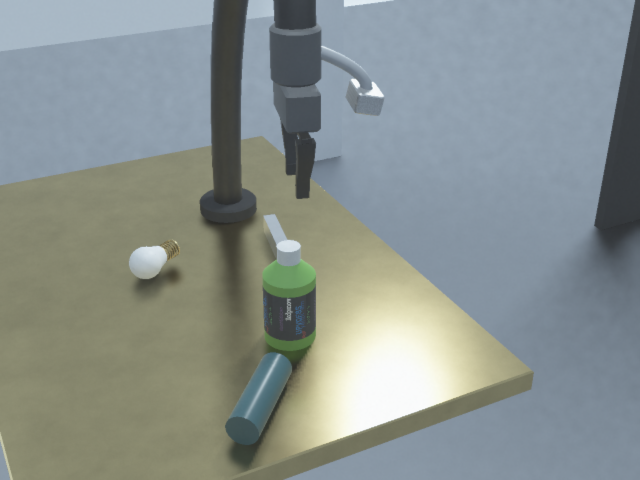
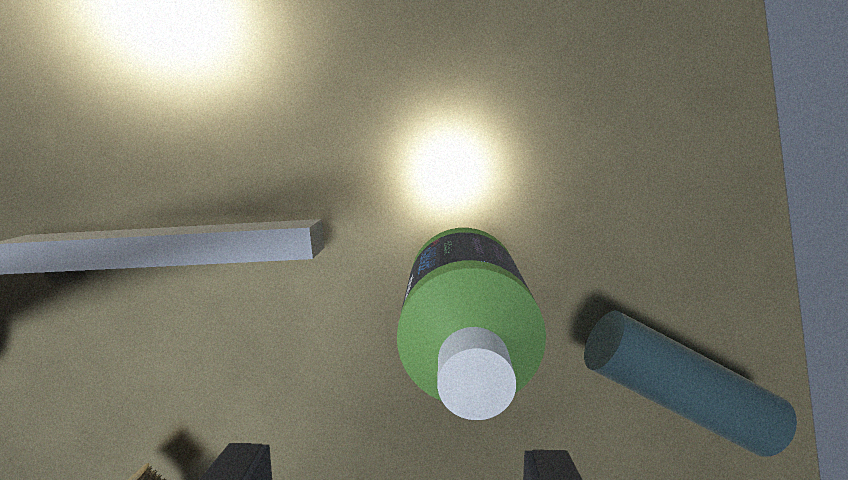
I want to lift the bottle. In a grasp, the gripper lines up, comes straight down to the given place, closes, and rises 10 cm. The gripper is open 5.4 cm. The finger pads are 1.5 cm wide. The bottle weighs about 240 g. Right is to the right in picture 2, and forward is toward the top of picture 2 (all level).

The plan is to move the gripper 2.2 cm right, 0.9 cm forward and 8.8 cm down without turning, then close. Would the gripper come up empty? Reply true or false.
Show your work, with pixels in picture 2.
Open fingertips: (405, 301) and (546, 302)
Their height above the table: 10.9 cm
Way in: clear.
Between the pads: nothing. They close 0.3 cm to the side of it.
Answer: true

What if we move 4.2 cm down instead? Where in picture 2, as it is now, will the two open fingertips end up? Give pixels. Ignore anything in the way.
(320, 378) and (500, 381)

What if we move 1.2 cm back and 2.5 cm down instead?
(306, 450) and (506, 455)

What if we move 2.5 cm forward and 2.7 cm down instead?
(303, 320) and (511, 322)
